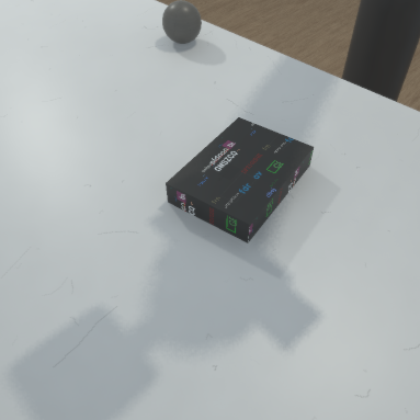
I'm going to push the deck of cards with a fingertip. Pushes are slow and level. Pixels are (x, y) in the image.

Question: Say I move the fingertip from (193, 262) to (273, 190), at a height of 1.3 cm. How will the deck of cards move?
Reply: It slides, and turns counterclockwise by about 25° (seen from above).
